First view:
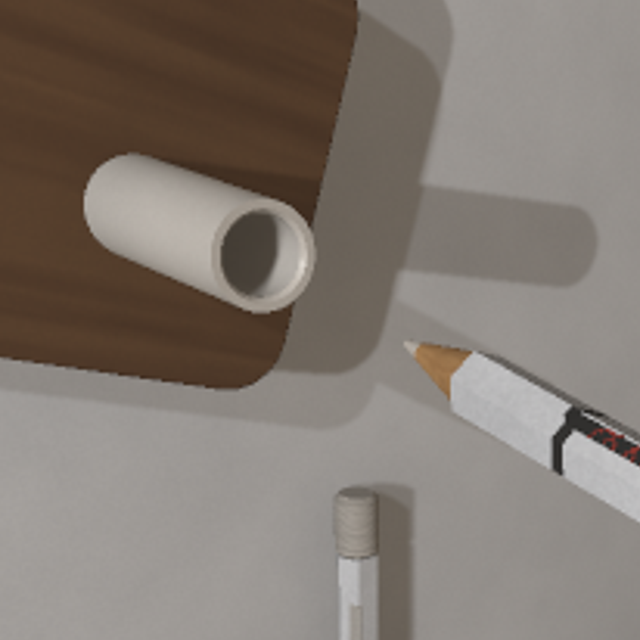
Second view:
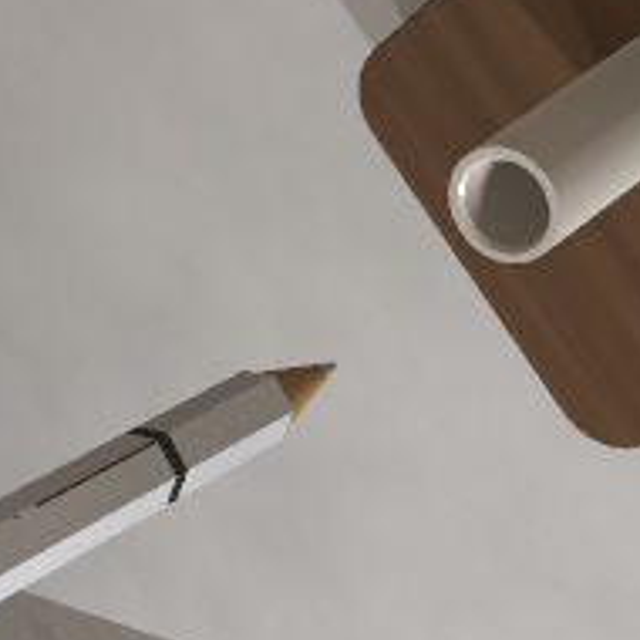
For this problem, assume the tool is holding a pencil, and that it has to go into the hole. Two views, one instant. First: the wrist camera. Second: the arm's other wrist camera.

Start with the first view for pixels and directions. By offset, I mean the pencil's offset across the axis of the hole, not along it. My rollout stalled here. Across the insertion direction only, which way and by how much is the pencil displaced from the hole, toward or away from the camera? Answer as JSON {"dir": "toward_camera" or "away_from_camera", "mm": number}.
{"dir": "toward_camera", "mm": 2.9}

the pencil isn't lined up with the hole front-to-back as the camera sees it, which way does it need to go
back, away from the camera

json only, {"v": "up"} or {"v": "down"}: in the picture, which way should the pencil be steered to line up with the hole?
{"v": "up"}

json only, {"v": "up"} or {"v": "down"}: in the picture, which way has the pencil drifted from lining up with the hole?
{"v": "down"}

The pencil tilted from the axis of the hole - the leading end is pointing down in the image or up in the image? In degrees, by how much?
6° up

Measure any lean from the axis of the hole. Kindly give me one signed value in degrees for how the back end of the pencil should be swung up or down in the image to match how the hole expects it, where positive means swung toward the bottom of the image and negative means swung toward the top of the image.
-6°

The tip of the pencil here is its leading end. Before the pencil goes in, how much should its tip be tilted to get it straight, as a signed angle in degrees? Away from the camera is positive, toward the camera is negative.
+7°

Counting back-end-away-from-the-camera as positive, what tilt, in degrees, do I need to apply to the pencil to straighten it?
-7 degrees
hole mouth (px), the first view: [264, 256]
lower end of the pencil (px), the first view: [406, 343]
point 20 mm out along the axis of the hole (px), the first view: [348, 288]
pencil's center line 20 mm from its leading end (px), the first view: [520, 408]
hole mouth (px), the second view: [502, 206]
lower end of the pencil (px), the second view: [334, 365]
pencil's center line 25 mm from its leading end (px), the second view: [184, 448]
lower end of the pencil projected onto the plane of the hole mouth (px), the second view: [536, 216]
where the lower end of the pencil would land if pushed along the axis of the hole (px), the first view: [237, 274]

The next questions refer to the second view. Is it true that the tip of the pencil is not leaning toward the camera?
Yes

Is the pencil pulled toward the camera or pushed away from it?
pulled

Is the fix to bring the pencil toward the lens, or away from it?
Away from the lens, 3.1 mm.

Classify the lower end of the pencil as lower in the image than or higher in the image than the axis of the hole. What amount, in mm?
3.5 mm lower

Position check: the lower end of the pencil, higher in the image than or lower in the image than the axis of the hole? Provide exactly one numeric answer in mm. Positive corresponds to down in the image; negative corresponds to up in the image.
3.5
